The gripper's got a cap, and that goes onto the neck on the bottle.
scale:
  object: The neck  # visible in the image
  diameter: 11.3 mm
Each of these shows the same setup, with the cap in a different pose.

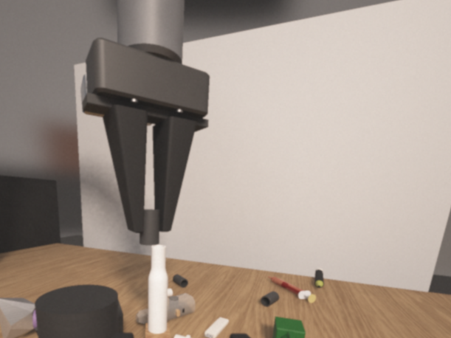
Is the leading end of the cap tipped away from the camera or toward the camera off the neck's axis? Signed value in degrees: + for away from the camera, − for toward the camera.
0
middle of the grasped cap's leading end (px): [149, 243]
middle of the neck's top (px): [158, 246]
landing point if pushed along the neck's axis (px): [149, 243]
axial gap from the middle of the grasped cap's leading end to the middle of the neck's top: 0 mm

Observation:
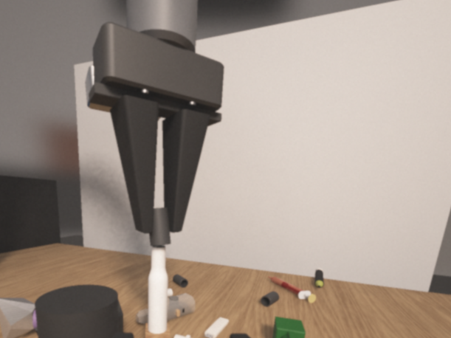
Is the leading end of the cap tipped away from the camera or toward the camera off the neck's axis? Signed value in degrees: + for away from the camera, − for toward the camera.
-8
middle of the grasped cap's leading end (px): [160, 244]
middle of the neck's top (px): [158, 246]
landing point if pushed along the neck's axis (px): [160, 247]
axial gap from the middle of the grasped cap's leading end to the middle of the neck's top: 2 mm

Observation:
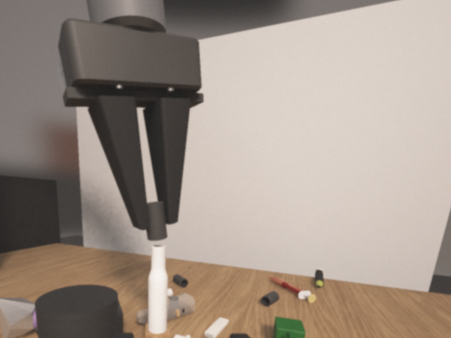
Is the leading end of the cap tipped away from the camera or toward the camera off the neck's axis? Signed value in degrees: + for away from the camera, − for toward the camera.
6
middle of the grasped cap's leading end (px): [157, 238]
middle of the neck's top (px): [158, 246]
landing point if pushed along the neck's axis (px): [157, 245]
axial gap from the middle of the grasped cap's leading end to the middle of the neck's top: 6 mm

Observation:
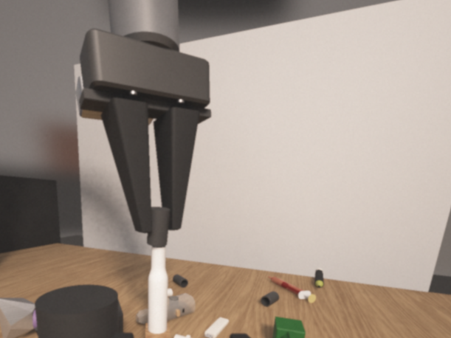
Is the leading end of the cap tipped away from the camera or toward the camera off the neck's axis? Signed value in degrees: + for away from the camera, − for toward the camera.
8
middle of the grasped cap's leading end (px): [156, 243]
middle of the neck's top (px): [158, 246]
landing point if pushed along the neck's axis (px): [156, 246]
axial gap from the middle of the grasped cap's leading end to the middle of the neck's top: 2 mm

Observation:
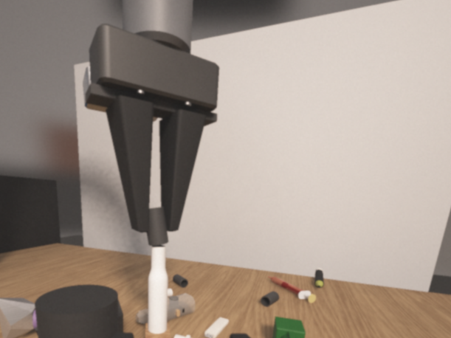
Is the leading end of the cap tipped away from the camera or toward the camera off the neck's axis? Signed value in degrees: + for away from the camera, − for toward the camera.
0
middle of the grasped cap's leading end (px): [158, 243]
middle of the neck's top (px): [158, 246]
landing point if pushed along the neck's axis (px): [158, 246]
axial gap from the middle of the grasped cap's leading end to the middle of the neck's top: 2 mm

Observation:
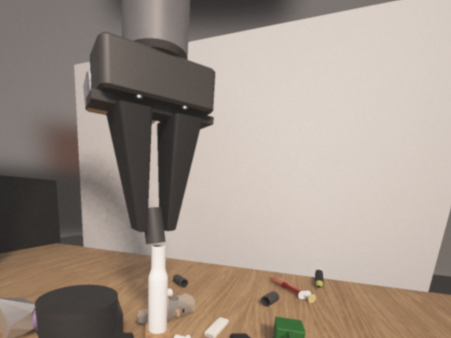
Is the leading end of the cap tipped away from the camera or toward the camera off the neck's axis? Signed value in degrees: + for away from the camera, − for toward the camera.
-9
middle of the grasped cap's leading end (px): [155, 242]
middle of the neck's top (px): [158, 246]
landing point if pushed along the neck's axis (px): [155, 245]
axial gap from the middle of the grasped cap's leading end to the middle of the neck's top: 2 mm

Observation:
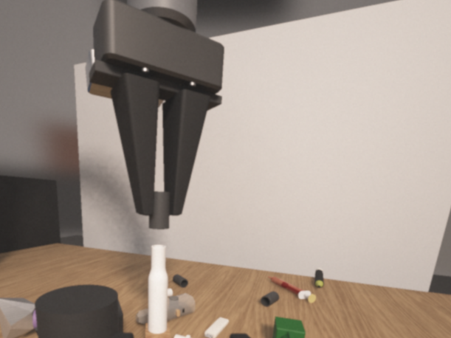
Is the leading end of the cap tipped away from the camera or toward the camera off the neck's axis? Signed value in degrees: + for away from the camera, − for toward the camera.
0
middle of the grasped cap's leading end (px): [158, 228]
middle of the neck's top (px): [158, 246]
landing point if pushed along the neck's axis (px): [158, 246]
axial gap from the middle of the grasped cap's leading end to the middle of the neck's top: 14 mm
